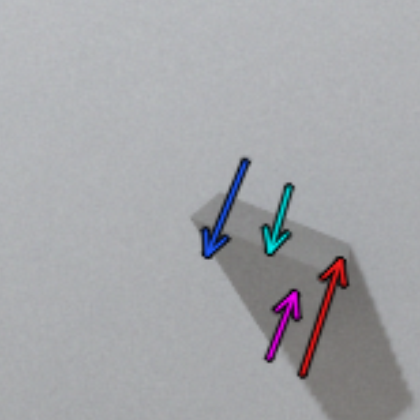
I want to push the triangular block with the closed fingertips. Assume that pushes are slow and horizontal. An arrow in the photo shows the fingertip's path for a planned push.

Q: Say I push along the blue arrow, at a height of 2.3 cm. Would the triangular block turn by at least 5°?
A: Yes
